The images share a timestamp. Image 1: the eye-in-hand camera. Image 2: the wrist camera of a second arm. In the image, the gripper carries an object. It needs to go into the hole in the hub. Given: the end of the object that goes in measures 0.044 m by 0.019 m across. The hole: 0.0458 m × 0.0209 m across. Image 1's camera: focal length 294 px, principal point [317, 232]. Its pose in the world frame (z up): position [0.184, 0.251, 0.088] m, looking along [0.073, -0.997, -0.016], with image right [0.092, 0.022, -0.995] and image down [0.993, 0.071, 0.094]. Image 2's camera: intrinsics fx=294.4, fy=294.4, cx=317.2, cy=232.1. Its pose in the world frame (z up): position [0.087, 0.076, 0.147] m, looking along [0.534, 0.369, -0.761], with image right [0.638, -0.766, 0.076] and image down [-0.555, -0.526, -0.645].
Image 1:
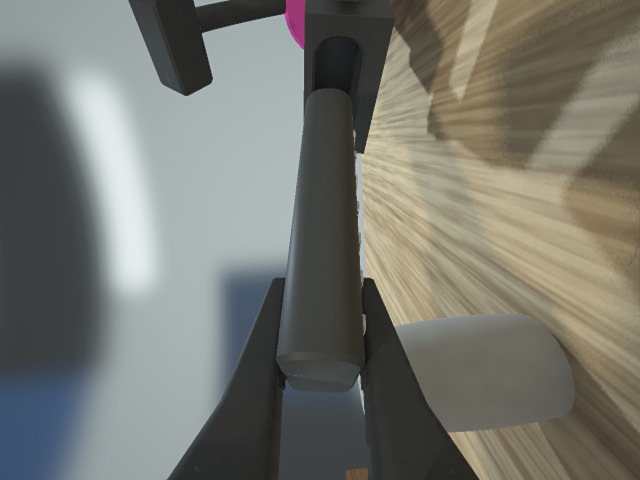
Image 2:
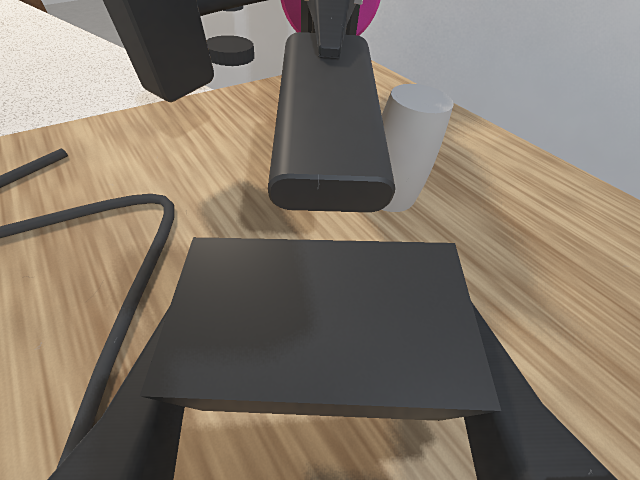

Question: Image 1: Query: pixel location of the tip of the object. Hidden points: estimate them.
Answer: [328, 135]
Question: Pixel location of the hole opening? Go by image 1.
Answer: [336, 92]
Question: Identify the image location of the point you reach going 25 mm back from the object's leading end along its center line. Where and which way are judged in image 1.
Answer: [327, 174]
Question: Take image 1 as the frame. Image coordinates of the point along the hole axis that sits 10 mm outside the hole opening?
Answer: [336, 104]
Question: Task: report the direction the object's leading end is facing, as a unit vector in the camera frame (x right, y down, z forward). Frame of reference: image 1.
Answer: [0.04, -0.81, 0.59]
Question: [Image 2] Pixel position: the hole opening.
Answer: [313, 267]
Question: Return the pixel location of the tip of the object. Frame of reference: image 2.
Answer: [331, 196]
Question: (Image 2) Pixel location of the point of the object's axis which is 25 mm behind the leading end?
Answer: [329, 147]
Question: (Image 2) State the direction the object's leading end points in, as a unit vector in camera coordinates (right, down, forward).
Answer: [0.00, 0.84, -0.55]
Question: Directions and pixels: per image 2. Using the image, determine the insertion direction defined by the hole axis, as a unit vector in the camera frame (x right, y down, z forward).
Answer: [-0.04, 0.82, -0.57]
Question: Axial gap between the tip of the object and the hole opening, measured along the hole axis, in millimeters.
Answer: 26.0 mm
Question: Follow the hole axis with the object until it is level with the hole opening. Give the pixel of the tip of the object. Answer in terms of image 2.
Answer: [330, 262]
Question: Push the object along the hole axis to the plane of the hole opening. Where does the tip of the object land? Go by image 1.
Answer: [327, 101]
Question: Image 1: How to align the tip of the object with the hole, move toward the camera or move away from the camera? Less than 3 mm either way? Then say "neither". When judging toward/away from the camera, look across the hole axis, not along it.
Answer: Toward
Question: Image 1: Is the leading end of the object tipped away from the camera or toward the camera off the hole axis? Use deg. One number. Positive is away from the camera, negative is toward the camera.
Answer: +2
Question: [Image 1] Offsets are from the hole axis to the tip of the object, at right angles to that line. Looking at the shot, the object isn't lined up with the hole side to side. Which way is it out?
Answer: Left
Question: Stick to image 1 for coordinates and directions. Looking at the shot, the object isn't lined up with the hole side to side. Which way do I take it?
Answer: Right
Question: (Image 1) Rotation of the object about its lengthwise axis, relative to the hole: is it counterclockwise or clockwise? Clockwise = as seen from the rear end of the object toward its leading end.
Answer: Counterclockwise
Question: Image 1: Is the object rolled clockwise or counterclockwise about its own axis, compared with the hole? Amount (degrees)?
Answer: 4 degrees counterclockwise
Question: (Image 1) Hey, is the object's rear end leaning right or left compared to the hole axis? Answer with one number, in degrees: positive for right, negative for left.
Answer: -2
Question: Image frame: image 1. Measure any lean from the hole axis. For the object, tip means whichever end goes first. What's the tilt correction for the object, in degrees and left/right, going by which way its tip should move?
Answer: 2° left
